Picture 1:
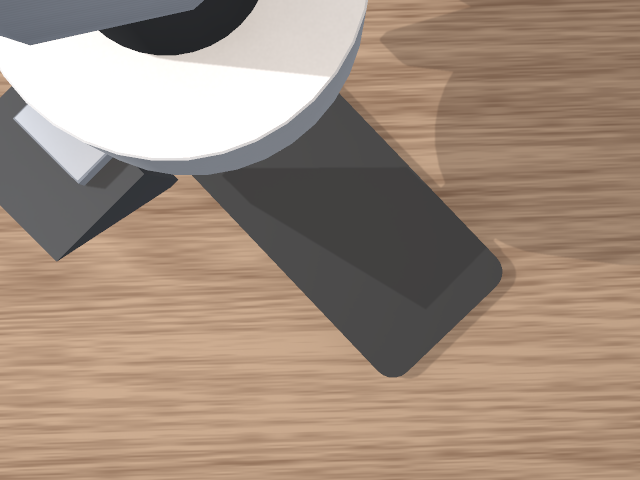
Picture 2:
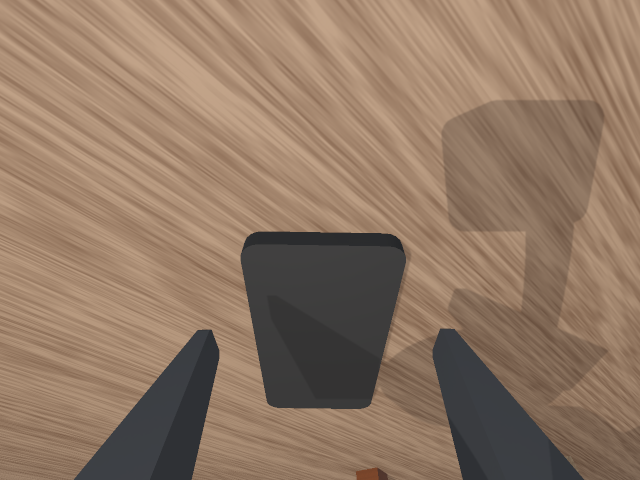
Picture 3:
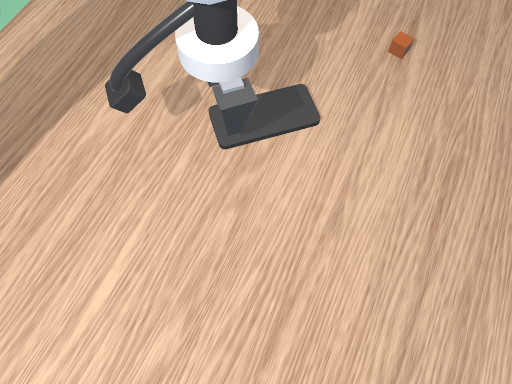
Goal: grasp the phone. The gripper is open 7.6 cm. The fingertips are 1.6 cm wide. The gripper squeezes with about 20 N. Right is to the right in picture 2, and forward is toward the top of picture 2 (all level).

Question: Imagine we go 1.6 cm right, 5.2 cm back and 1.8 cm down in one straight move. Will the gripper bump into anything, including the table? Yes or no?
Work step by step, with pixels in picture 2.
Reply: Path of the gripper's tip: (325, 340) to (357, 370)
Height above the table: 4.0 cm to 2.2 cm
Nothing is in the way.
Answer: No
